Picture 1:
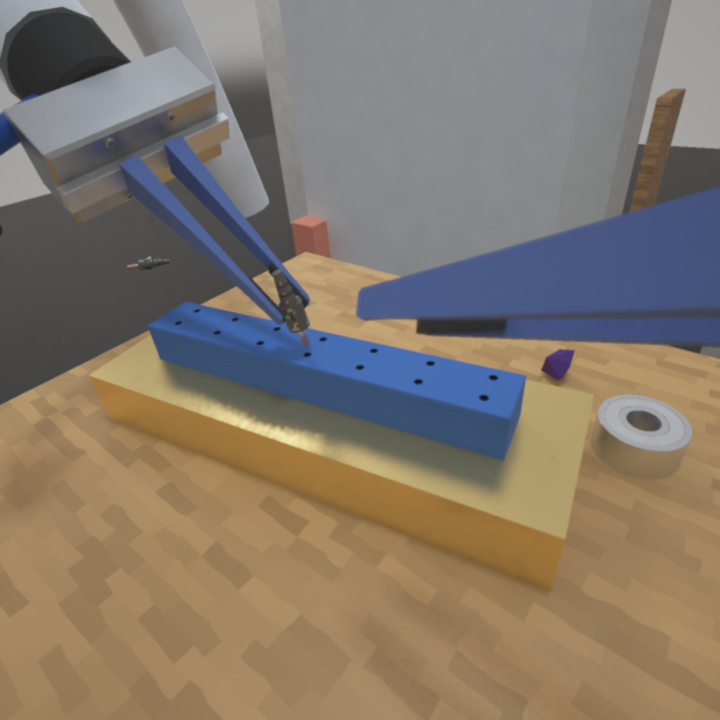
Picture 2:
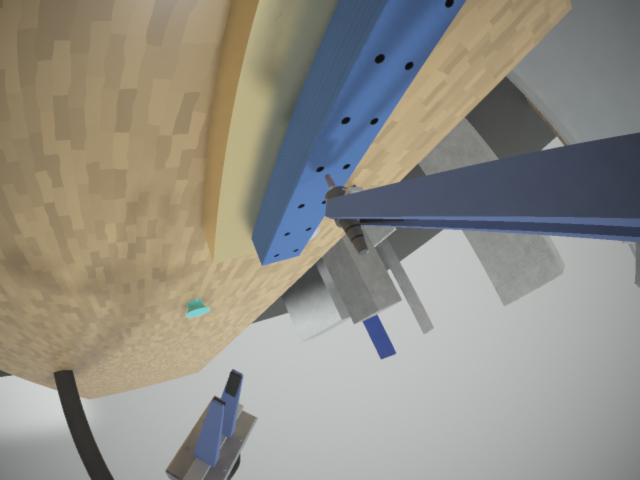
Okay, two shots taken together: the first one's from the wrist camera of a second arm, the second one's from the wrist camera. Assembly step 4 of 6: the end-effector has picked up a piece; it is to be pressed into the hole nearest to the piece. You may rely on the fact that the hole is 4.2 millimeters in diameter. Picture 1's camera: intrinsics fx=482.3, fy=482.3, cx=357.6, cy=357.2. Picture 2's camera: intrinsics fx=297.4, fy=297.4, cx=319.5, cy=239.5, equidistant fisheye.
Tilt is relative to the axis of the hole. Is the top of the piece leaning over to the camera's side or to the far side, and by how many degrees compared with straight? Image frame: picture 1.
To the camera's side, 2.6 degrees.

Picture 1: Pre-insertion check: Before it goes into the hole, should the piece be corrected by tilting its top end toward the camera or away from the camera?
Its top end should be tilted 2.6° away from the camera.

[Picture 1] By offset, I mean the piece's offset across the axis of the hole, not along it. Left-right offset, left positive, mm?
-0.8 mm

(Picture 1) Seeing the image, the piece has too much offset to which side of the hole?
The right

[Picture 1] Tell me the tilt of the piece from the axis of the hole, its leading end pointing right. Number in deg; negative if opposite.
+11.5

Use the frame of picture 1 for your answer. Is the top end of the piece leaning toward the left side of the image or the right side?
Left side

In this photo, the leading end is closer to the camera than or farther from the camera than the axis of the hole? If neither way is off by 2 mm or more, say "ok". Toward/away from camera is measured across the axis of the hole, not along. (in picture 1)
ok

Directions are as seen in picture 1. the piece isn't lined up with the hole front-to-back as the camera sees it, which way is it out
back, away from the camera

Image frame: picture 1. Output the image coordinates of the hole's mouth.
[307, 354]

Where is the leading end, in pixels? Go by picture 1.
[307, 345]

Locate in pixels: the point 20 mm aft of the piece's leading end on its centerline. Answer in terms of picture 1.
[294, 314]

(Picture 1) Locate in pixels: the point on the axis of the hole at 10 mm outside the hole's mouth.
[304, 338]

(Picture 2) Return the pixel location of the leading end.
[327, 176]

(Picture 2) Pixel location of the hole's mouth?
[320, 169]

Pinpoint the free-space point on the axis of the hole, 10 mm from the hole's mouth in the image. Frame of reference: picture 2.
[329, 185]

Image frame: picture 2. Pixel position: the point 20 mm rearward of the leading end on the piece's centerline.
[342, 207]

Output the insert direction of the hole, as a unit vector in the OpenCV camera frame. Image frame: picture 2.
[-0.41, -0.85, 0.34]

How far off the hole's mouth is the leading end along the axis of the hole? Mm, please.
4.9 mm

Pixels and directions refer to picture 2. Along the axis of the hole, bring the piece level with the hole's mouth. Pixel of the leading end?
[323, 168]

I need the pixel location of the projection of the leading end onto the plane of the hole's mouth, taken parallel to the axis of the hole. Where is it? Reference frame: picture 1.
[308, 352]
